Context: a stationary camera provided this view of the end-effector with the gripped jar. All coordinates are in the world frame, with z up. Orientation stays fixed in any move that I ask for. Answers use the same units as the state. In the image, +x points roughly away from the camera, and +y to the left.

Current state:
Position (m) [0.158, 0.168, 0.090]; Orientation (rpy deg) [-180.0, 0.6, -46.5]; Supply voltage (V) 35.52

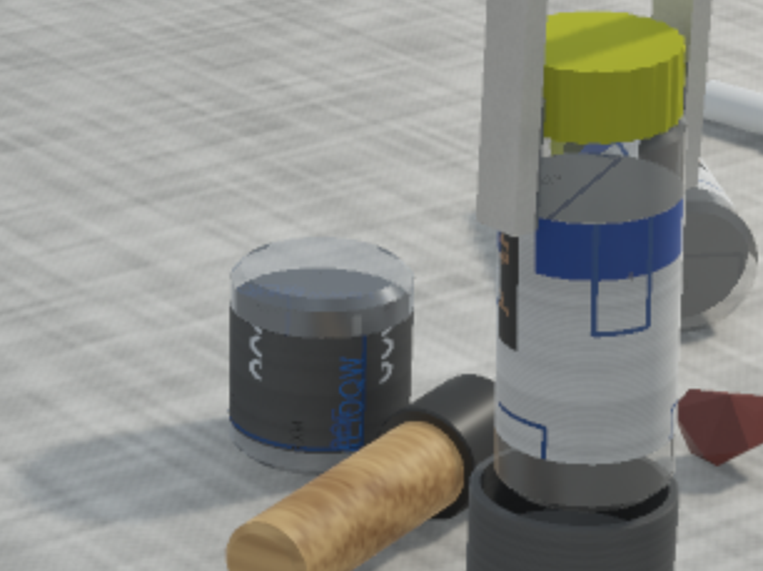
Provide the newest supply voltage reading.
35.52 V

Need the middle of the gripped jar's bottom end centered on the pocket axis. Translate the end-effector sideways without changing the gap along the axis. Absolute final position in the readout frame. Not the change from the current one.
[0.159, 0.170, 0.090]
